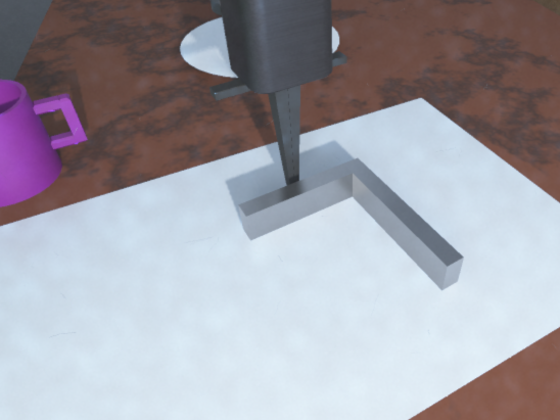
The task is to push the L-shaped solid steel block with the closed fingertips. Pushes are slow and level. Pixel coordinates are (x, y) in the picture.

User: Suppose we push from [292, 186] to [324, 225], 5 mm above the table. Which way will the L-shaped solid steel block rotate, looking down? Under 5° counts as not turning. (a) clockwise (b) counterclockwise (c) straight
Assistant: b

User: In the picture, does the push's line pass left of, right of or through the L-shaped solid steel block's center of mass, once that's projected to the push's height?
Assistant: Left of it

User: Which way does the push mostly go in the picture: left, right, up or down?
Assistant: down
